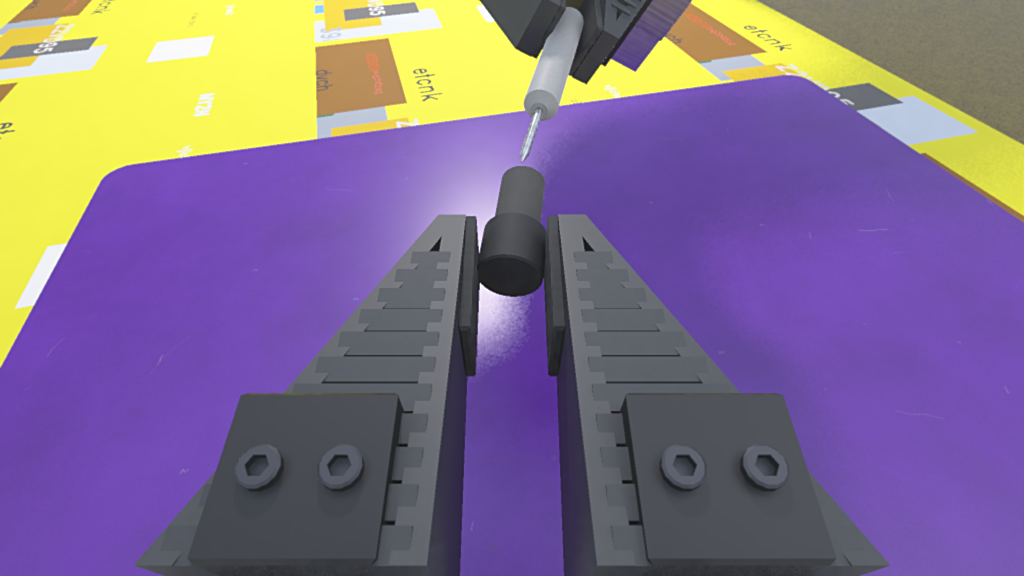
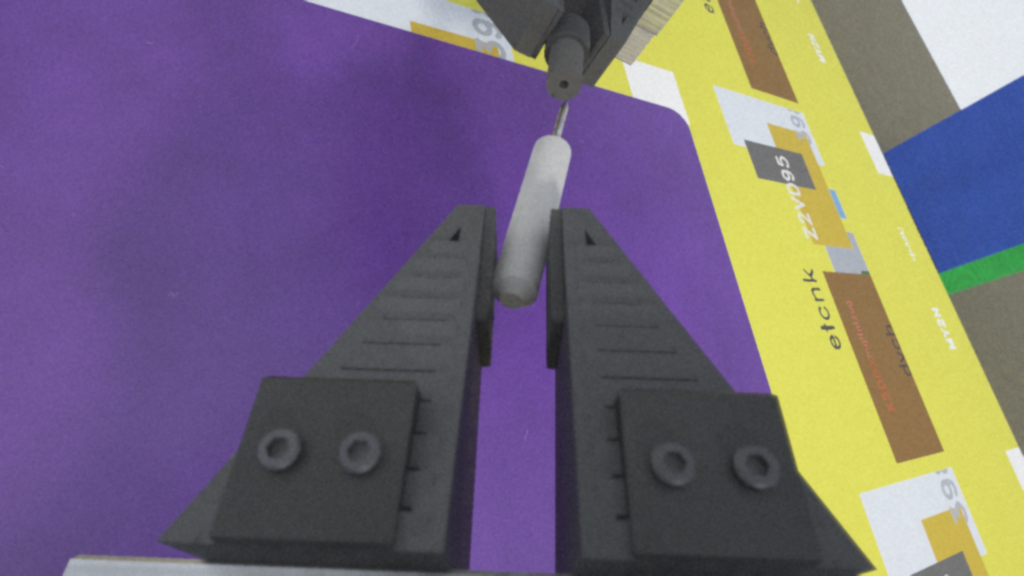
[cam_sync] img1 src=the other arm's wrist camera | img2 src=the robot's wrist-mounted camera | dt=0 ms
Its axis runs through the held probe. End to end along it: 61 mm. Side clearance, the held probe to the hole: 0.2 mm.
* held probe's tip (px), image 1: (521, 162)
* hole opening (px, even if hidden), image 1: (523, 182)
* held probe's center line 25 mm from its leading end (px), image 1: (544, 93)
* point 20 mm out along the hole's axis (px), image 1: (532, 121)
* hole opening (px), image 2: (563, 84)
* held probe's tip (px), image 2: (566, 100)
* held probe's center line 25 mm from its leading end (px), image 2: (548, 165)
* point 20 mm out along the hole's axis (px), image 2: (559, 135)
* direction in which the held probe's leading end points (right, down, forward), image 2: [0.21, -0.75, 0.63]
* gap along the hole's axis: 6.1 mm
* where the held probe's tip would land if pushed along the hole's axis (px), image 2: (567, 86)
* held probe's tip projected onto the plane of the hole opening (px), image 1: (518, 182)

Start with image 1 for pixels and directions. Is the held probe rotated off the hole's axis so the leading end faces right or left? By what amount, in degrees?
6.4° left

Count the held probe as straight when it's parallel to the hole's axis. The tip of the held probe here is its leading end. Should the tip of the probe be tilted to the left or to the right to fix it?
The tip should be tilted to the right.

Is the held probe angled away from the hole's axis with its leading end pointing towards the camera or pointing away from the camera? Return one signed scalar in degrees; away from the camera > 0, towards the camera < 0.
0.0

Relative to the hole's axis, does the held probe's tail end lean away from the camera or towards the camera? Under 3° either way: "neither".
neither

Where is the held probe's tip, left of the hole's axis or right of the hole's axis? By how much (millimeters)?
0.9 mm left
